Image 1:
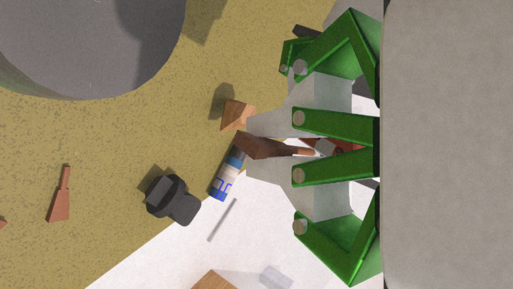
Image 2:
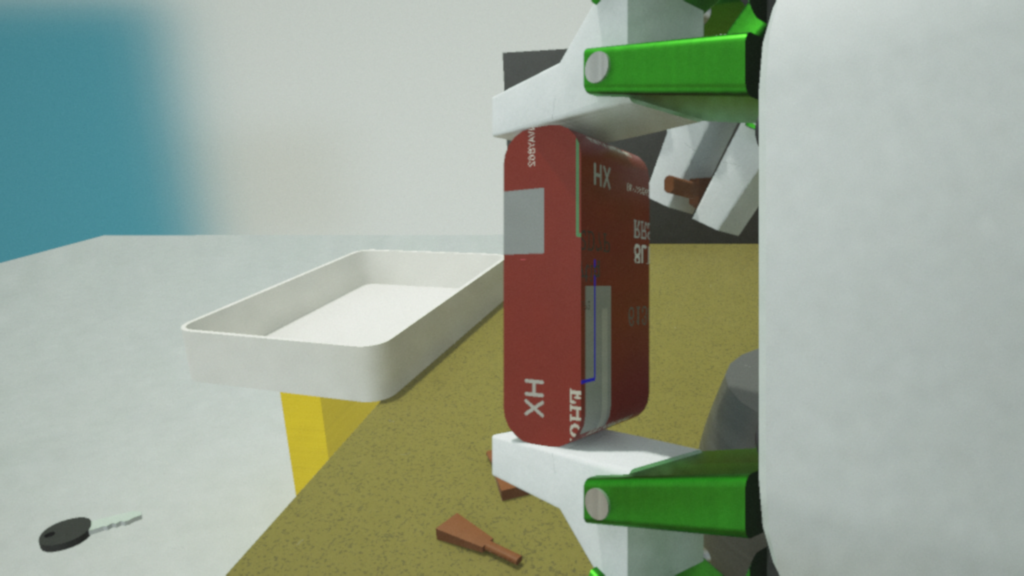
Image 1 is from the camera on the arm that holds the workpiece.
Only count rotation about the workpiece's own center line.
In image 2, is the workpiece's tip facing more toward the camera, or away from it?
Toward

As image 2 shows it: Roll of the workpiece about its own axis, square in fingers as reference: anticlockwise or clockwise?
Anticlockwise

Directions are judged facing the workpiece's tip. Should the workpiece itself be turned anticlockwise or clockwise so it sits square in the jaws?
Clockwise
